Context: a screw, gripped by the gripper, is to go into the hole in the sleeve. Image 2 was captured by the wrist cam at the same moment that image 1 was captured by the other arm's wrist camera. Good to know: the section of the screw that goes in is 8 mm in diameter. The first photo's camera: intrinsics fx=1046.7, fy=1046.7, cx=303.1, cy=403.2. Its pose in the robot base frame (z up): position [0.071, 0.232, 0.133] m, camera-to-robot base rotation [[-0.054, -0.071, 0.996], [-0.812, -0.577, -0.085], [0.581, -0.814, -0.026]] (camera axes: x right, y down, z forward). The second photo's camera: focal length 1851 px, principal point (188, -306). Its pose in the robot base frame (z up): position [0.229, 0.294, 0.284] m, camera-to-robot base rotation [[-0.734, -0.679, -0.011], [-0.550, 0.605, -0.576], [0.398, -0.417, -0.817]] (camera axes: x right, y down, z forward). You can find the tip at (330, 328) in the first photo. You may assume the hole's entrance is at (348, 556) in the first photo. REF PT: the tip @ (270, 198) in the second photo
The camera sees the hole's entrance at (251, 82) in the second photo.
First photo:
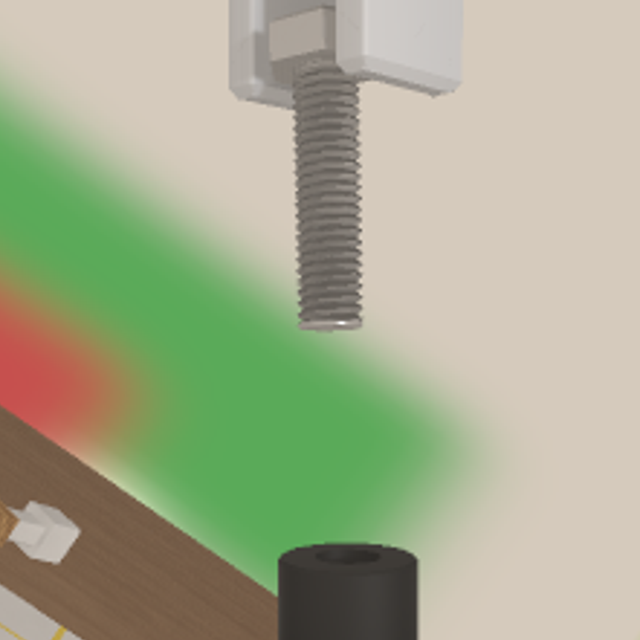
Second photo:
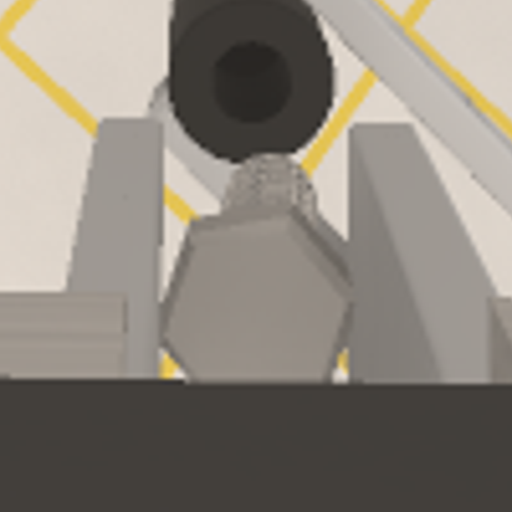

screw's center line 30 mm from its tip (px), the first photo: (325, 72)
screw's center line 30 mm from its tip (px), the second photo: (258, 297)
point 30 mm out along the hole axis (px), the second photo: (264, 162)
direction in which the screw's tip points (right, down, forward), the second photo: [0.07, 0.04, 1.00]
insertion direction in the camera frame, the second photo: [0.00, -0.02, 1.00]
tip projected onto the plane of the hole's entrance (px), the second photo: (258, 119)
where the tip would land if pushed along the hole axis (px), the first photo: (331, 562)
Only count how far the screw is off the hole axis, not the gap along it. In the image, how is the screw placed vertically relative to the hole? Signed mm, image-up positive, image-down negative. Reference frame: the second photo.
-3.8 mm
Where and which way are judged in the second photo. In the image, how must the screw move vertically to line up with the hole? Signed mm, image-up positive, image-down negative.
+3.8 mm
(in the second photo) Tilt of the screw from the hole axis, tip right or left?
right
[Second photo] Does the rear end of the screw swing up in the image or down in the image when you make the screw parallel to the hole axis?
down
